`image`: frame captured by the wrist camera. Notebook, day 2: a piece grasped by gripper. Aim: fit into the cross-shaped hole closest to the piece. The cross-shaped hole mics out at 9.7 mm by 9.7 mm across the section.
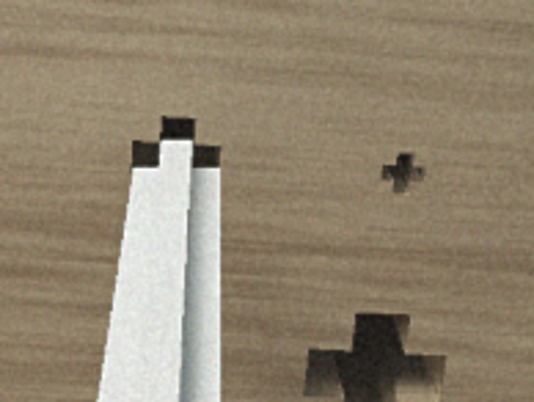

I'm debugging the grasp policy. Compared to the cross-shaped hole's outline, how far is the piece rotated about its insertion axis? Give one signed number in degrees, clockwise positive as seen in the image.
-4°
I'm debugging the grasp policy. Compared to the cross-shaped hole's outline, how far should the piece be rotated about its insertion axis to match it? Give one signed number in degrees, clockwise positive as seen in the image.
4°
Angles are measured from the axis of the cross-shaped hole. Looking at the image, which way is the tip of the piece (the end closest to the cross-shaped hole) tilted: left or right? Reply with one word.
right
